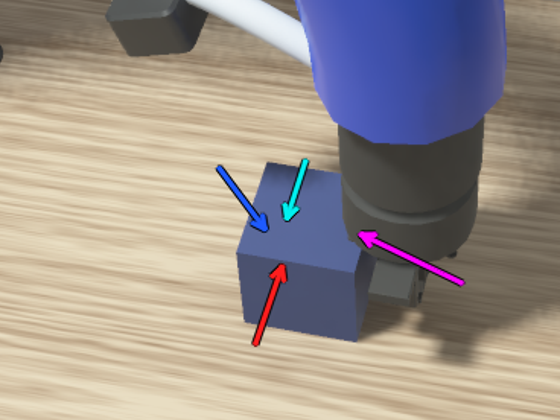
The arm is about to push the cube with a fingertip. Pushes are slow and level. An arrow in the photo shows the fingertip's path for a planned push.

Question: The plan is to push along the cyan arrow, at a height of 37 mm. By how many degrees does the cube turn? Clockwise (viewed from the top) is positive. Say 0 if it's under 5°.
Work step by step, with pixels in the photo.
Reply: The push goes from (305, 161) to (286, 218).
In the photo, it goes mostly down.
The center of mass is at (311, 252). Projected to the push's height, it's at (311, 237).
The push's line passes left of the center of mass.
Pushing down, left of the center of mass, turns it counterclockwise.
Answer: -20
